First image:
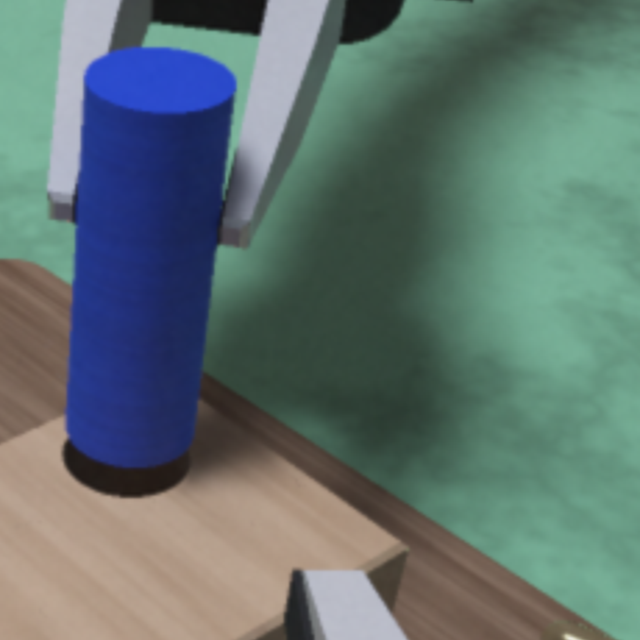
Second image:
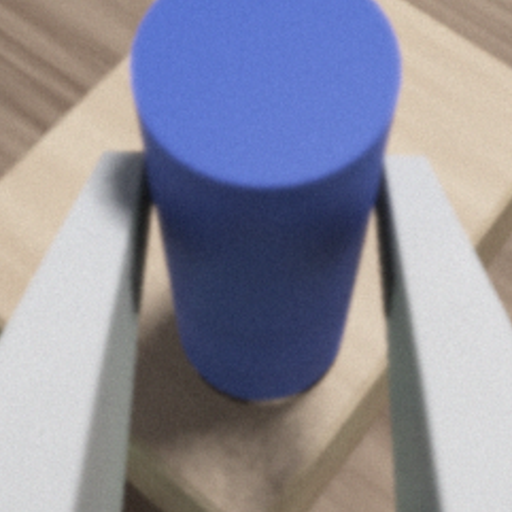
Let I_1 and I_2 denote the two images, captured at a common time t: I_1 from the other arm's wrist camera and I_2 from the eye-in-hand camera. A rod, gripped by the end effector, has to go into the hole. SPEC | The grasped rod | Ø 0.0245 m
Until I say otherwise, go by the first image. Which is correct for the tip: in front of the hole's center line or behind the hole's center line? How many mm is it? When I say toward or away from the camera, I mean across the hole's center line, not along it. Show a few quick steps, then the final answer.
The first image: tip at (129, 426), hole at (126, 456)
The second image: tip at (261, 315), hole at (262, 323)
Let g be the gap along the axis, d the offset away from the first image's camera, and s the offset to the right in the first image
s ≈ 0.2 mm
In the first image it looks 5.7 mm out along the axis: 0.78 g + 0.63 d = 5.7
In the second image it looks 1.1 mm out along the axis: 0.31 g - 0.94 d - 0.14 s = 1.1
Solving: g = 6.5 mm, d = 1.0 mm
Answer: 1.0 mm behind

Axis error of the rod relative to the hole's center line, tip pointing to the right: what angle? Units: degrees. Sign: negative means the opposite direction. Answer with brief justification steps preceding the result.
Tip at (129, 426)
50 mm back along its center line: (150, 194)
If it were straight, that would be at (150, 194)
The difference has a component of 0.0 px to the right
At about 5.91 px/mm, that's 0.0 / 5.91 = 0.0 mm
Its upper end leans asin(0.0 / 50) = 0° that way
Answer: 0
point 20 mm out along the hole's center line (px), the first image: (133, 371)
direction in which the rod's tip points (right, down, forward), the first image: [-0.02, 0.79, 0.62]
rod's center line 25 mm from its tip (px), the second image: (262, 251)
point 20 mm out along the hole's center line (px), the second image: (262, 276)
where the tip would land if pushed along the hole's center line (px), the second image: (261, 329)
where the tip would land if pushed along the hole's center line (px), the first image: (127, 453)

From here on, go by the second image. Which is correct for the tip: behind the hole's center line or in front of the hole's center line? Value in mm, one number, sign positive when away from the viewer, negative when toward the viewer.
-0.9
